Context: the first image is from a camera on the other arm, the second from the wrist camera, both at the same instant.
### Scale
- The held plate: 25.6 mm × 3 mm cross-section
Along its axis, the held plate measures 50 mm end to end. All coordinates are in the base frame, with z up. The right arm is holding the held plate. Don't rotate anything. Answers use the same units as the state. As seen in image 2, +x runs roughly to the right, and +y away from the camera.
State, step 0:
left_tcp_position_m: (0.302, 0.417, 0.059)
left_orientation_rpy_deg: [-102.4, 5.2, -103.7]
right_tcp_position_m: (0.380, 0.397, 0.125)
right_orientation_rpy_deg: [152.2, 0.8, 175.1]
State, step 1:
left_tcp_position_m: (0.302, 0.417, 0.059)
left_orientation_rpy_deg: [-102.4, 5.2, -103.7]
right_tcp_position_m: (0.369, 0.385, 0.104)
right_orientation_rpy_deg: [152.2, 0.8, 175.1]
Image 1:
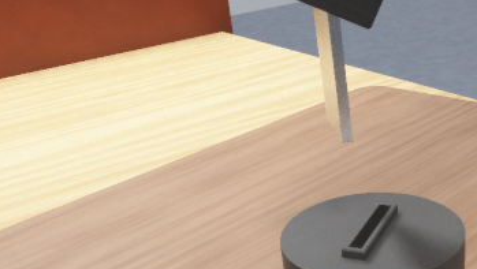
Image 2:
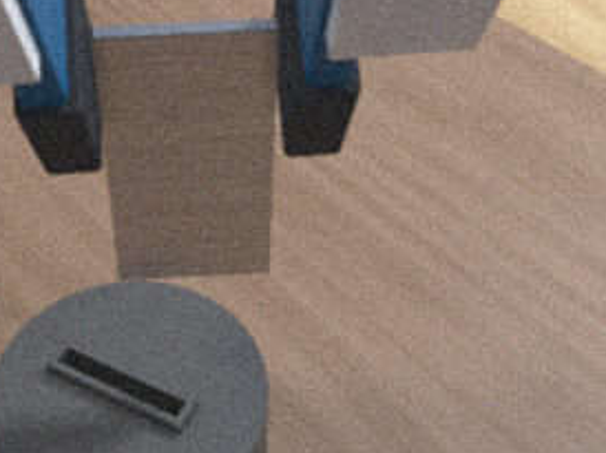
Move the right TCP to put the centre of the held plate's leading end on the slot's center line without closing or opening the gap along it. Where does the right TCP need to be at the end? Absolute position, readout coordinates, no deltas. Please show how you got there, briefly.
Now at (0.369, 0.385, 0.104)
Move by (-0.015, -0.003, 0.000)
x: 0.369 - 0.015 = 0.354
y: 0.385 - 0.003 = 0.382
z: 0.104 + 0.000 = 0.104
So: (0.354, 0.382, 0.104)
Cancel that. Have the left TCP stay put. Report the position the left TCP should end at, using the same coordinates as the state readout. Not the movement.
(0.302, 0.417, 0.059)
